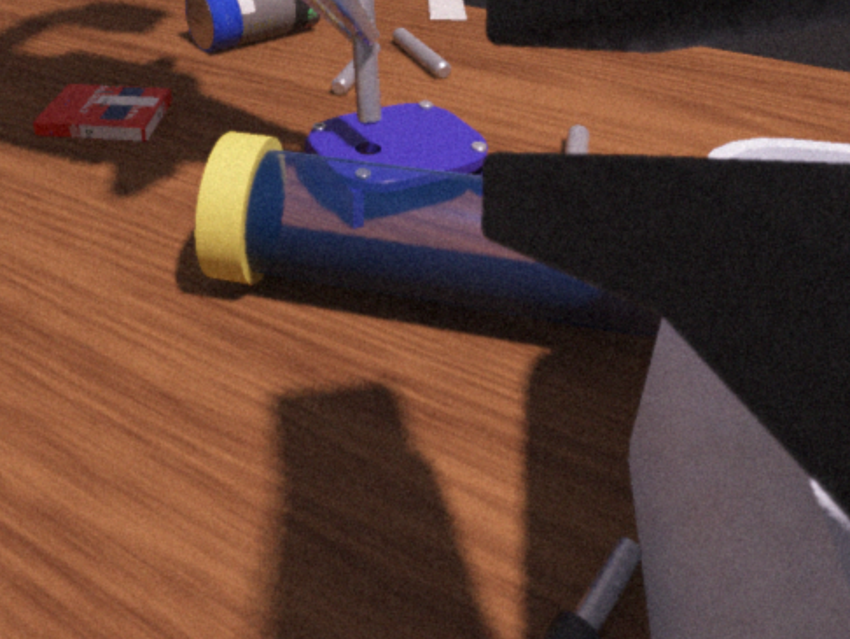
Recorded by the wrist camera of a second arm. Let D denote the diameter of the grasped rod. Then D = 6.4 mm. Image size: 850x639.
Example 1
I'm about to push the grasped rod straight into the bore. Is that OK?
Not yet. Swing the grasped rod's top 6 degrees right and 16 degrees to the near side, pivoting on its tip. Move the grasped rod 1 mm to the far side. Then push it straight in.
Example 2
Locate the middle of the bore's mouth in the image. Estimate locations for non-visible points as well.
[368, 148]
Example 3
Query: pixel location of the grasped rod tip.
[369, 123]
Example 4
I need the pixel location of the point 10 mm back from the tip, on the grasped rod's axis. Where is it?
[367, 85]
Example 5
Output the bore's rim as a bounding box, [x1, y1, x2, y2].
[354, 142, 381, 155]
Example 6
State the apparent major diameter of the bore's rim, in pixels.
27
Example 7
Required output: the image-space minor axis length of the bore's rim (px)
13
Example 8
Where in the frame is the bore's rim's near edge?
[368, 155]
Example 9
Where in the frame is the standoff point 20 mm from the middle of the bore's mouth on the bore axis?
[370, 81]
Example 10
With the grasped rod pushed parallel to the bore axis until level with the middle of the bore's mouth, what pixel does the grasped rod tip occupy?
[369, 149]
